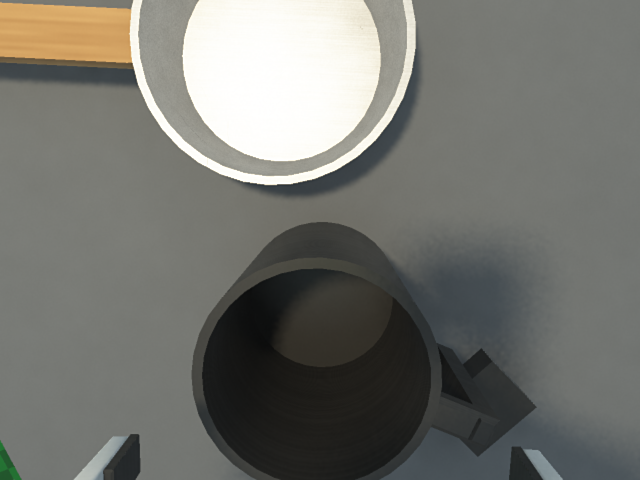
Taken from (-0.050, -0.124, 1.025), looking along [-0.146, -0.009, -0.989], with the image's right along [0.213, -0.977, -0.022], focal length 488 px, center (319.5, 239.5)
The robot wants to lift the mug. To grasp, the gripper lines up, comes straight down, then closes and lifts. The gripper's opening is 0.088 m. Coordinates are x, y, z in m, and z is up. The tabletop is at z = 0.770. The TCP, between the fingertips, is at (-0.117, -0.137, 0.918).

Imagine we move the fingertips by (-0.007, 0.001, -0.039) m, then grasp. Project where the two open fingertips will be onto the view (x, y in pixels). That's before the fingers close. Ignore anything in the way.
(180, 401) and (456, 410)

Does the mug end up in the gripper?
No.
